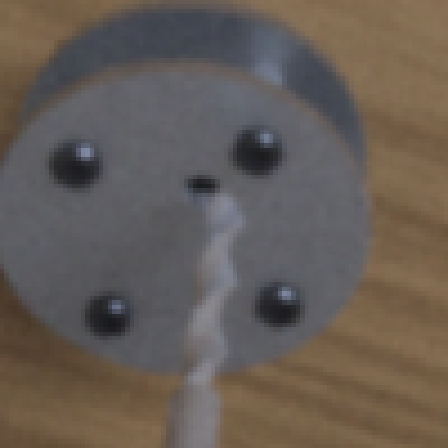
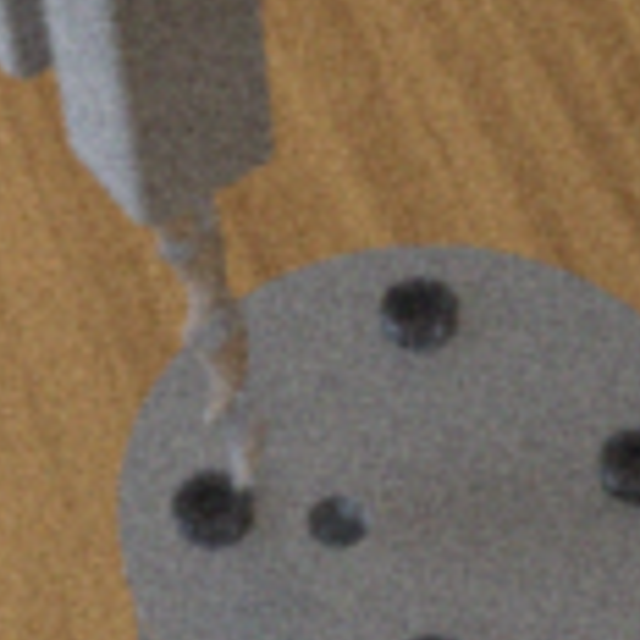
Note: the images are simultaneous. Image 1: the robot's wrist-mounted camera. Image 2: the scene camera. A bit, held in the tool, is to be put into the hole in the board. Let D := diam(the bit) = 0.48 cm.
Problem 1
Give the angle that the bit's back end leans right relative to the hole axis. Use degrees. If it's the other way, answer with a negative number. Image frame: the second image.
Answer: -4
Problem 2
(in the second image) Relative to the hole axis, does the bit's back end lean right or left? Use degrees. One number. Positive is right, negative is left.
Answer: -4
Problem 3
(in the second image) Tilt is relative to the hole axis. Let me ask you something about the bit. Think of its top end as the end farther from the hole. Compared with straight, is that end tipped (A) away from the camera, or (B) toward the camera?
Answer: B
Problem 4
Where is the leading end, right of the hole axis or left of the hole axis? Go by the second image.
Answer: Left
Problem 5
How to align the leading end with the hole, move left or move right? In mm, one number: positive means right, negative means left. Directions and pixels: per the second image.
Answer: +7
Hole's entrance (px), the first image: [201, 191]
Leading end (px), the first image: [227, 205]
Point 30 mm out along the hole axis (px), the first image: [178, 357]
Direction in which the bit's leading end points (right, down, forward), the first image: [0.02, -0.39, 0.92]
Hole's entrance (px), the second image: [338, 521]
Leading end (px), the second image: [249, 463]
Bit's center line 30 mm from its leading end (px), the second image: [194, 258]
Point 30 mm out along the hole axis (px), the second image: [323, 302]
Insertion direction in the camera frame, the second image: [0.09, 0.57, 0.82]
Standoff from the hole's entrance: 10 mm
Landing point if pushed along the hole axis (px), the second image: [256, 527]
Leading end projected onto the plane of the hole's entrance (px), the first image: [232, 159]
